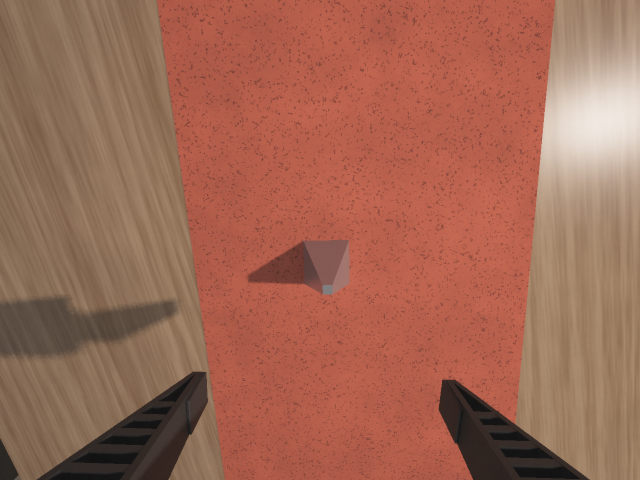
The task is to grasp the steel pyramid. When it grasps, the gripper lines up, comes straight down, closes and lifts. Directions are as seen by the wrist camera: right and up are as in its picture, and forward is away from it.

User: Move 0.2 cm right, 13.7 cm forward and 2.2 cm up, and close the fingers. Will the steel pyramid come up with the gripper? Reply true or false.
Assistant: true

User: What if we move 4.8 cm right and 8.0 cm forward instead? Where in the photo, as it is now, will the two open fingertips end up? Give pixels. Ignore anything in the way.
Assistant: (324, 330) and (467, 334)

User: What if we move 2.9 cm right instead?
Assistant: (278, 386) and (511, 394)

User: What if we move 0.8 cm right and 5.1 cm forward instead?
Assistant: (253, 344) and (419, 349)
